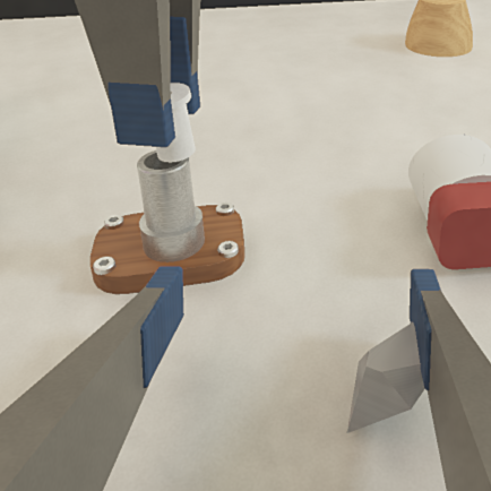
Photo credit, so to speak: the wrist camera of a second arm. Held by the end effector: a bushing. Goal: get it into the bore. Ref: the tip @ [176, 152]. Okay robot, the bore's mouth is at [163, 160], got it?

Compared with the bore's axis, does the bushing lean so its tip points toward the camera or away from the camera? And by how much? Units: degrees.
1° away
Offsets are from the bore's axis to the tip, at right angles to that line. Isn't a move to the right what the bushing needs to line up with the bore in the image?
No
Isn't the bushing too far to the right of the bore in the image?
Yes
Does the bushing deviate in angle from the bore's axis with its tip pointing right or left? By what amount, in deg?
5° right
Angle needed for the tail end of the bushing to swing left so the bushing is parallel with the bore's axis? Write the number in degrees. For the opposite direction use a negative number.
-5
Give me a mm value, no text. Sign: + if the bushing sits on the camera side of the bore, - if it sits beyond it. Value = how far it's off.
2
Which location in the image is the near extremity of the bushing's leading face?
[178, 161]
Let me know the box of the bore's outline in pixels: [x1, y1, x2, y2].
[143, 150, 182, 169]
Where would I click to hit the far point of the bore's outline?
[162, 151]
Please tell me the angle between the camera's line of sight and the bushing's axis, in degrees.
61
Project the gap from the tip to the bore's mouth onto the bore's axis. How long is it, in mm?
3 mm
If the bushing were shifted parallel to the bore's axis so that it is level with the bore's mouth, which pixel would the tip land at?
[177, 161]
